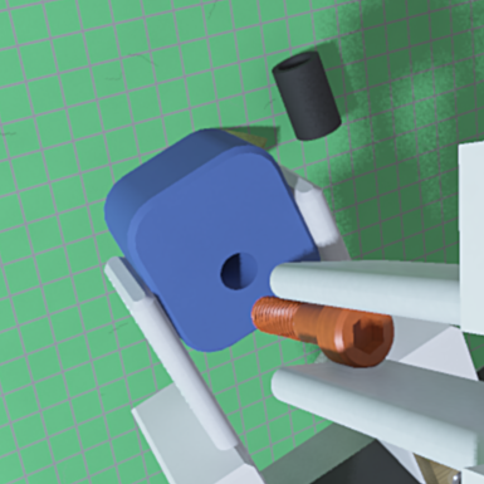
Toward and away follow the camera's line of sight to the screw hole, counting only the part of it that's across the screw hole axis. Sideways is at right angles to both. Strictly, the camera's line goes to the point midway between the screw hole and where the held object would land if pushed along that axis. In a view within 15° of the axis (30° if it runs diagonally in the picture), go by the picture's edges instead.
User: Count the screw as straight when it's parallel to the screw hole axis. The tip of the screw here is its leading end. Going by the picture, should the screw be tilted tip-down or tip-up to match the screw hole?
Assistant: tip-up
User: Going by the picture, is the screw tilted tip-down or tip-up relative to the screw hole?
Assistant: tip-down
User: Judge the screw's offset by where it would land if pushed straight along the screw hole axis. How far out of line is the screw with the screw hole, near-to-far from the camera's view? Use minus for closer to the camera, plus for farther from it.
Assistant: +2.9 mm
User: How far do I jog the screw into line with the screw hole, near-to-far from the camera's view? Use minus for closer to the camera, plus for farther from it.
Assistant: -2.9 mm
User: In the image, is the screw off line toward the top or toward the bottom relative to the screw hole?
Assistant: Toward the bottom
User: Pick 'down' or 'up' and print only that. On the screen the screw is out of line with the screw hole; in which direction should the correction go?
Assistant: up
